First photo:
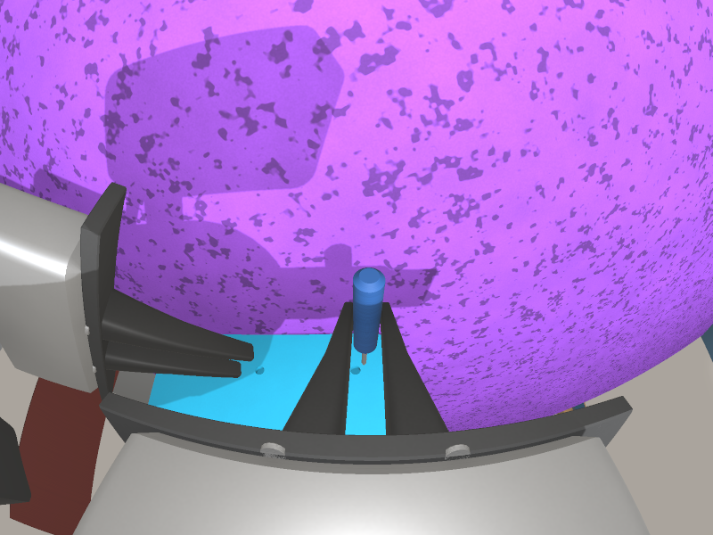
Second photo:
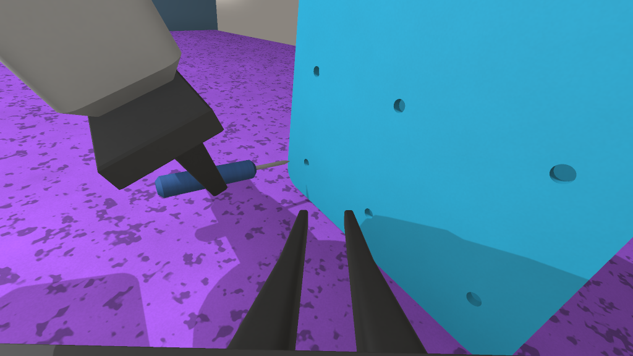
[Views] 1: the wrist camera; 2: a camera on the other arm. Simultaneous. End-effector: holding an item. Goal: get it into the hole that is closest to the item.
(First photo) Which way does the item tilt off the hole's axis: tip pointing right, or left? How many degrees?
left, 2°

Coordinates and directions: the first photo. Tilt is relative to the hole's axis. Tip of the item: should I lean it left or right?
Right.

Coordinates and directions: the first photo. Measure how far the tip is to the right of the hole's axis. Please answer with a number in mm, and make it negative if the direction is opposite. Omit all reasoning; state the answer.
4.4

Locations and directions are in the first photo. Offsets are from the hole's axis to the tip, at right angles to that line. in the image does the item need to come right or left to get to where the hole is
left

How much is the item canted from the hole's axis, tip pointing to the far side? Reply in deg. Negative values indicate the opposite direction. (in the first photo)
1
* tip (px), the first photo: [363, 364]
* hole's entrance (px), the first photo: [355, 370]
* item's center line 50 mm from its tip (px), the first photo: [367, 310]
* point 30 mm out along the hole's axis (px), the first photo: [353, 344]
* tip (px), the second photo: [289, 161]
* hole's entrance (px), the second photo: [306, 163]
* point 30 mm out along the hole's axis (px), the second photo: [261, 174]
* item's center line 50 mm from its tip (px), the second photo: [201, 178]
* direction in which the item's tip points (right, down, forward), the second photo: [0.81, -0.21, 0.54]
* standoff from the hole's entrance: 9.3 mm
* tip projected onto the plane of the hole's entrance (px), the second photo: [302, 158]
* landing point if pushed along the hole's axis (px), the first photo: [363, 371]

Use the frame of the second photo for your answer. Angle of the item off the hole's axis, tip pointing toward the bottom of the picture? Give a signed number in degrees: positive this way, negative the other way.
2

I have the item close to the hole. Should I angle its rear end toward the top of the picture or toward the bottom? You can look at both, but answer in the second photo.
Bottom

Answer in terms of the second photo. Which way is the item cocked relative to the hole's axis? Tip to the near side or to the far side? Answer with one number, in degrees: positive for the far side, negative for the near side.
-1

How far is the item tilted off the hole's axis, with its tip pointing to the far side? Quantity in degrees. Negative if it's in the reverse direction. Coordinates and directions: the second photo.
-1
